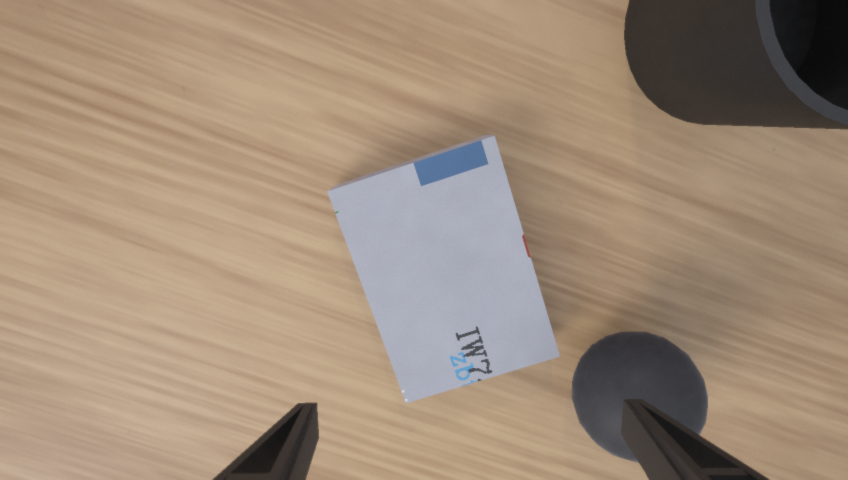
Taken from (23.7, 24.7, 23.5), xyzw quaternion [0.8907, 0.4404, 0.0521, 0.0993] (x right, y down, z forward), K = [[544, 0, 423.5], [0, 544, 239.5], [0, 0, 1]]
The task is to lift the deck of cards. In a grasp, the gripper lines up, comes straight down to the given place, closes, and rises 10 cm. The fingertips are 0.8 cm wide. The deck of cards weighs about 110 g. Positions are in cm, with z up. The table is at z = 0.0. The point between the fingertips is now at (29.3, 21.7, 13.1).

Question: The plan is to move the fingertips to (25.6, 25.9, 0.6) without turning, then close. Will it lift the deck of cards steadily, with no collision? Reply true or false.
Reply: false

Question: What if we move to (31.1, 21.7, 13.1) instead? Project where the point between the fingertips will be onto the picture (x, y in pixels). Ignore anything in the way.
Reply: (520, 479)

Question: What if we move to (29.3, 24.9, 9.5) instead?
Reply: (554, 279)

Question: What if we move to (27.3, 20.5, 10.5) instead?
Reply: (375, 334)

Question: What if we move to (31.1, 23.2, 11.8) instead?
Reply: (559, 410)

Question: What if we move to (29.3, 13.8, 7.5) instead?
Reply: (260, 458)

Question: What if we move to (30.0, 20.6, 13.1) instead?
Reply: (448, 471)

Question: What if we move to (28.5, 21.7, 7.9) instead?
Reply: (439, 304)
